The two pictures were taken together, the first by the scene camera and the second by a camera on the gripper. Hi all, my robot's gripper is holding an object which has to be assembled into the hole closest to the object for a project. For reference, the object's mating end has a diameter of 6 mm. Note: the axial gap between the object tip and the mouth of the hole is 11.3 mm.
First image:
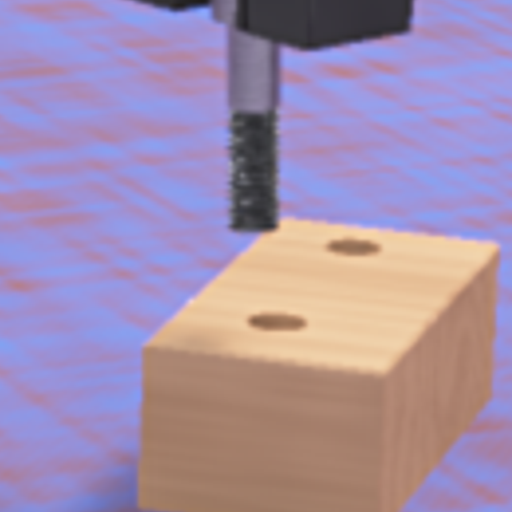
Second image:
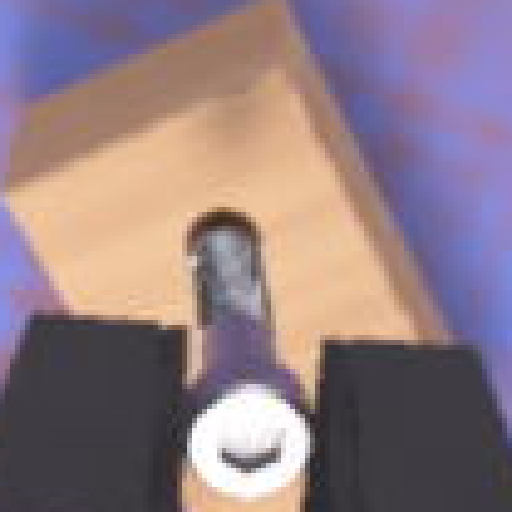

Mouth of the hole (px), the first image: (277, 322)
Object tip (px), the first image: (253, 229)
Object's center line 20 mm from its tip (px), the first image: (253, 48)
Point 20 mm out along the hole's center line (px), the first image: (284, 147)
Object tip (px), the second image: (227, 260)
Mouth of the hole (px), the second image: (223, 243)
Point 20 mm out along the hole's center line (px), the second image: (221, 355)
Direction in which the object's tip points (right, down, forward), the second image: [-0.07, -0.52, 0.85]
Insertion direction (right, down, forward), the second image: [0.00, -0.51, 0.86]
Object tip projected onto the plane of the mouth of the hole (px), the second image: (228, 201)
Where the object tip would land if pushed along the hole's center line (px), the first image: (250, 328)

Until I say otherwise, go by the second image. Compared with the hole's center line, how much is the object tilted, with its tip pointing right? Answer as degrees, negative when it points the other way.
-3.7

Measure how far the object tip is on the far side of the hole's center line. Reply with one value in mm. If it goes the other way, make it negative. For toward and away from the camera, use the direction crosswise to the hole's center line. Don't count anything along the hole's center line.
-4

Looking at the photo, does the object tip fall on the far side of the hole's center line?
No

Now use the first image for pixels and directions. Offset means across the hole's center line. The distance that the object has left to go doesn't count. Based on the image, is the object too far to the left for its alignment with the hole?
Yes

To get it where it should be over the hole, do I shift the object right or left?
right
